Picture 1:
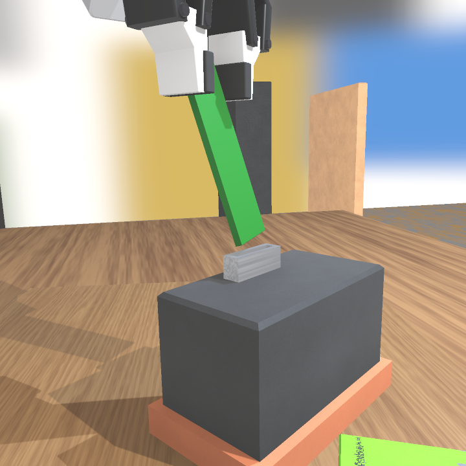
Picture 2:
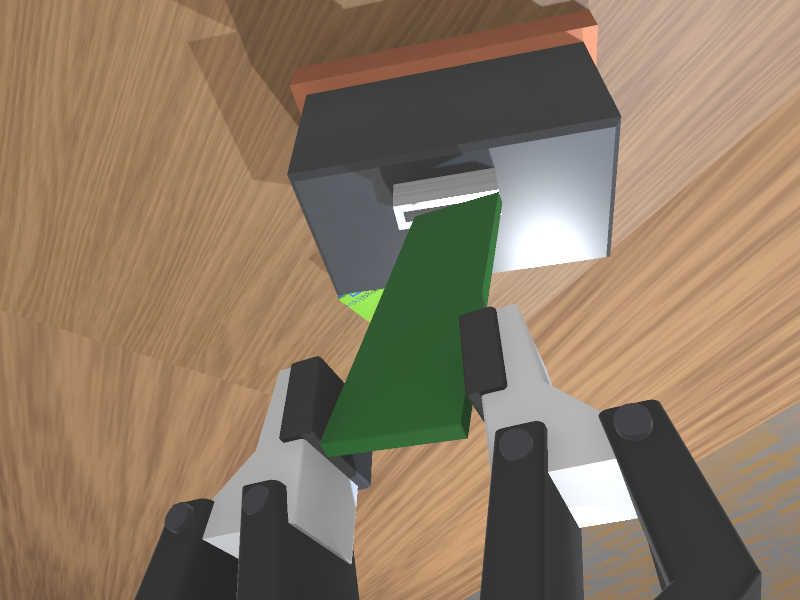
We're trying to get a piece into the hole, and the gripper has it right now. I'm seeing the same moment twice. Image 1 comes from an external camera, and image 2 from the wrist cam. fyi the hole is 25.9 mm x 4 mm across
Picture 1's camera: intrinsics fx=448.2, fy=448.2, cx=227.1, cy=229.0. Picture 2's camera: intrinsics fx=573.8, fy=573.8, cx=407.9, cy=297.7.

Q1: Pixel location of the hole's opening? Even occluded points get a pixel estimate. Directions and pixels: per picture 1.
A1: [252, 250]
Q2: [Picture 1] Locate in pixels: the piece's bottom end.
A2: [251, 238]
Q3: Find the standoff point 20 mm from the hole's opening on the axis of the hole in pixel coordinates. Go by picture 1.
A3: [252, 208]
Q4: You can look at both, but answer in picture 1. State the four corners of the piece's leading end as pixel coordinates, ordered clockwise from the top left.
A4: [235, 246], [259, 231], [265, 230], [242, 245]
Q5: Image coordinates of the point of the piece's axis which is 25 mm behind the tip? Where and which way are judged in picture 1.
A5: [235, 188]
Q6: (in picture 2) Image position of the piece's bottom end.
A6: [457, 209]
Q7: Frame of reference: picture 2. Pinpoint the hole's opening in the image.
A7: [447, 210]
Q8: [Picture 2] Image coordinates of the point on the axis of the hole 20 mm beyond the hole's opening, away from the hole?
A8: [451, 256]
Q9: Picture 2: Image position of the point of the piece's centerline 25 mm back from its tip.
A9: [445, 252]
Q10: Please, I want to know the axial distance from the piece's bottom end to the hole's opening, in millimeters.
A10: 4.9
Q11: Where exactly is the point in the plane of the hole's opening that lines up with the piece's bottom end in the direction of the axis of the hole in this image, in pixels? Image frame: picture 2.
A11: [456, 198]
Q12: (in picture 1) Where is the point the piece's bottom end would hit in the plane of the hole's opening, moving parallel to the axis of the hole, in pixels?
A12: [251, 248]
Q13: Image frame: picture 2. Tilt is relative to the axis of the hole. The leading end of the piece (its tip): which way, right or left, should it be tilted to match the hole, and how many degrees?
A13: Left, 9.8°
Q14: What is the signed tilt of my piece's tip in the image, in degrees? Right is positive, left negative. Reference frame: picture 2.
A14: 9.8°
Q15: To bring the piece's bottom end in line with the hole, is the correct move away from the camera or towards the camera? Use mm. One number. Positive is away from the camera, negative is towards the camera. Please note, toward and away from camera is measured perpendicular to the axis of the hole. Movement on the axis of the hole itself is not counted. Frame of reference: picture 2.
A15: +3.8
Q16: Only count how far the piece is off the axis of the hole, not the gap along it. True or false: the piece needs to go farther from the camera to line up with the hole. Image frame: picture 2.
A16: True
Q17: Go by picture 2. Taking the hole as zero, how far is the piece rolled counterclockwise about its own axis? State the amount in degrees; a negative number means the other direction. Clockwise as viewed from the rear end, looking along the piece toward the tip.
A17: +12.6
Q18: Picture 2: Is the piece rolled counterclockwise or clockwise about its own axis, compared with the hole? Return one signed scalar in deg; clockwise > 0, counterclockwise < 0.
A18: -12.6
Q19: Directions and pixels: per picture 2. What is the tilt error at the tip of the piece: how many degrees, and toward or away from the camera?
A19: 13.5° away from the camera
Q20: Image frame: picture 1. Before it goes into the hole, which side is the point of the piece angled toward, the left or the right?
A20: It's angled toward the right.
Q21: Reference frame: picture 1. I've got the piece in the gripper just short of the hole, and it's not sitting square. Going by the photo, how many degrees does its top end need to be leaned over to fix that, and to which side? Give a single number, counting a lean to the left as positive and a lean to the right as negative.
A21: -16.5°
